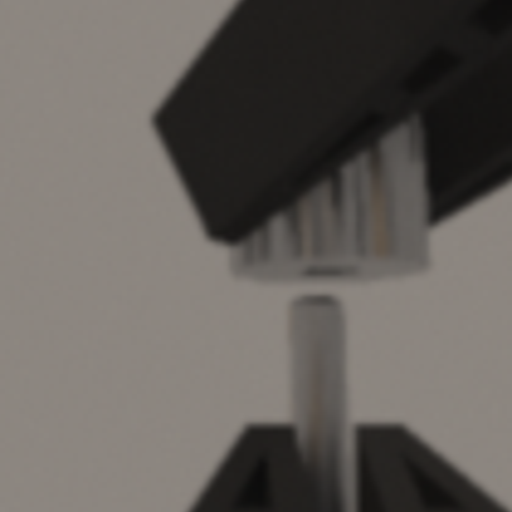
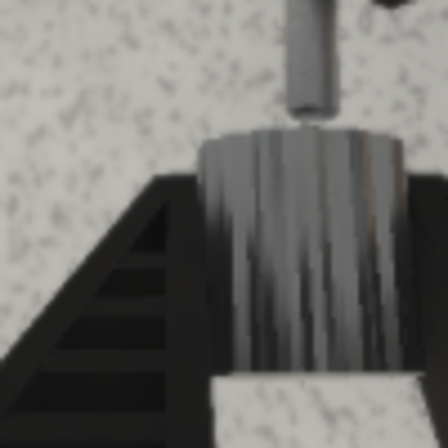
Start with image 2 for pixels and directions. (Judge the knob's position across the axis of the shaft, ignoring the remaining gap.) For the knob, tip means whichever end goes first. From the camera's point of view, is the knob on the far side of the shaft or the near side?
The near side
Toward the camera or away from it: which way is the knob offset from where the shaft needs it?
Toward
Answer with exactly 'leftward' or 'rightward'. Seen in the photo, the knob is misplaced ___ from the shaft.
leftward
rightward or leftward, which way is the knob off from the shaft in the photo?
leftward
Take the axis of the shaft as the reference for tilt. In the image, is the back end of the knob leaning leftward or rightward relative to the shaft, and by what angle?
Rightward, 2°
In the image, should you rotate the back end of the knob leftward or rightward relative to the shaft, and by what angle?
Leftward, 2°
